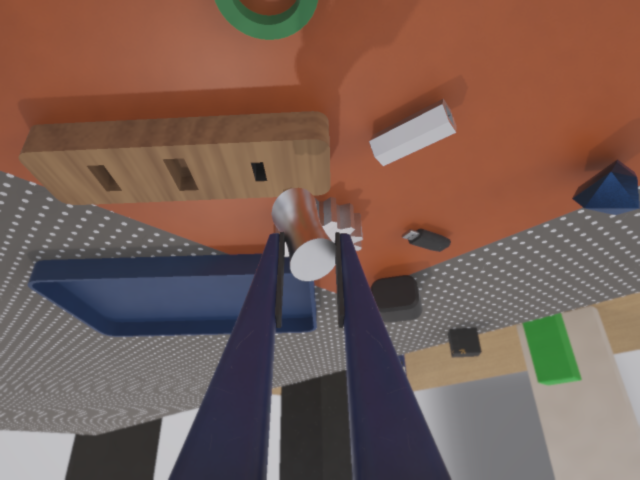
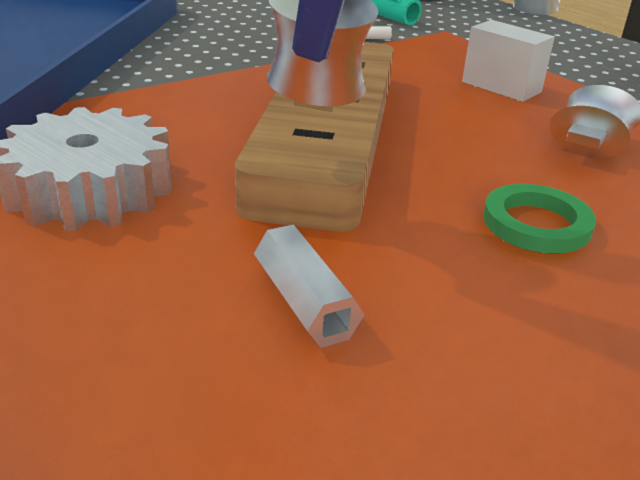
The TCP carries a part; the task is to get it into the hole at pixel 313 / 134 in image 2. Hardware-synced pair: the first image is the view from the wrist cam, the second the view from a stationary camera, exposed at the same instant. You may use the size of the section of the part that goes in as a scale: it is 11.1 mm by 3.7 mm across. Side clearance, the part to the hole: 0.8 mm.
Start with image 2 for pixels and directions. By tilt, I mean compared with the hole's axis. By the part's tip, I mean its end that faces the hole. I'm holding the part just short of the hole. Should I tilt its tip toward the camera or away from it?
Toward the camera.
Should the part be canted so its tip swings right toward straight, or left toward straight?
Right
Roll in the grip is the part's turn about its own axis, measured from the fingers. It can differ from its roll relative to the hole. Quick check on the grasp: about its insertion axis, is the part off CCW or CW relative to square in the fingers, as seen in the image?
CCW
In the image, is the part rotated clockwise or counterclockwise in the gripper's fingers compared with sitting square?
counterclockwise
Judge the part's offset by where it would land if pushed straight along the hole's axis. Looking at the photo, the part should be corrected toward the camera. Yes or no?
No
